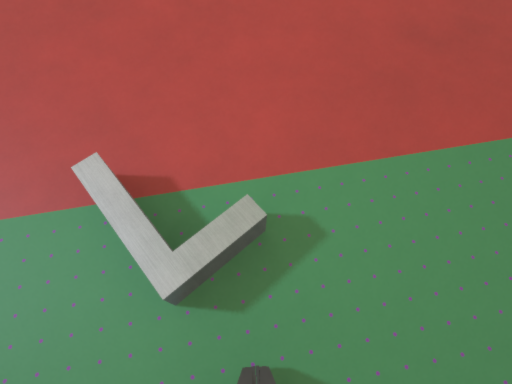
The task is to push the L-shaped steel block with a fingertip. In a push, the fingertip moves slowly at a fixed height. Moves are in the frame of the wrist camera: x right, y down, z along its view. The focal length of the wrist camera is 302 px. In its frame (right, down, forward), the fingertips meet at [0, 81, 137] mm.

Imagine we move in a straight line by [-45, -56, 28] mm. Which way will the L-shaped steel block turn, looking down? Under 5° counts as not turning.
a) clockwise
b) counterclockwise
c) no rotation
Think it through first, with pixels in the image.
The push goes from [255, 371] to [173, 238].
In the image, it goes mostly up.
The center of mass is at [164, 230]. Projected to the push's height, it's at [167, 234].
The push's line passes through the center of mass.
Pushing up, through the center of mass, slides it with almost no turn.
Answer: c
